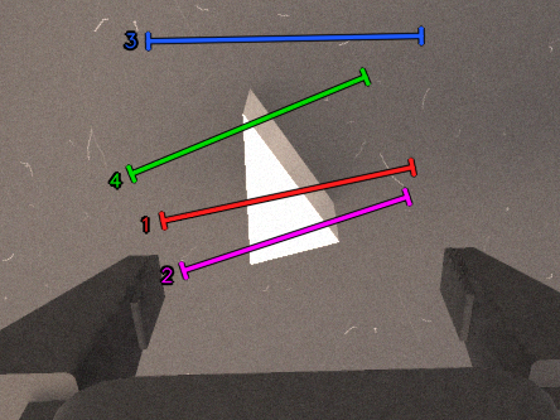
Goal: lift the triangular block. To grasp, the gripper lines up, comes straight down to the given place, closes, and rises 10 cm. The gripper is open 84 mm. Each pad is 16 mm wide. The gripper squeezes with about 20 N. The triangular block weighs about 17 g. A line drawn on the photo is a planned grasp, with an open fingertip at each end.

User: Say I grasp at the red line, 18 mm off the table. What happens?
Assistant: It's held firmly, and lifts cleanly.
